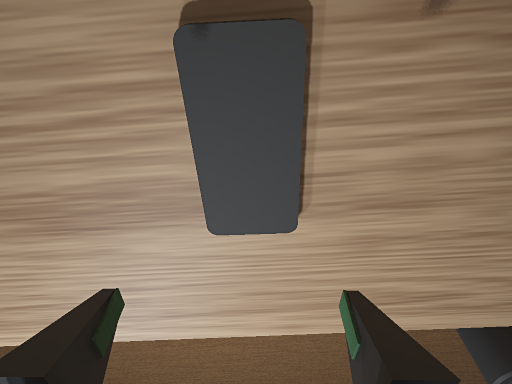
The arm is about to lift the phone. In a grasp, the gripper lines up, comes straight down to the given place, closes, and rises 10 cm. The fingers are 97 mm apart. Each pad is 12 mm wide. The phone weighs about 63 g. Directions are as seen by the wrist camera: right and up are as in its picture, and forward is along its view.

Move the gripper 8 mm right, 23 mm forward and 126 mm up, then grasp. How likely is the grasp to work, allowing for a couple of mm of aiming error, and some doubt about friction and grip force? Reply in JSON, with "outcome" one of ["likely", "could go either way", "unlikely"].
{"outcome": "likely"}
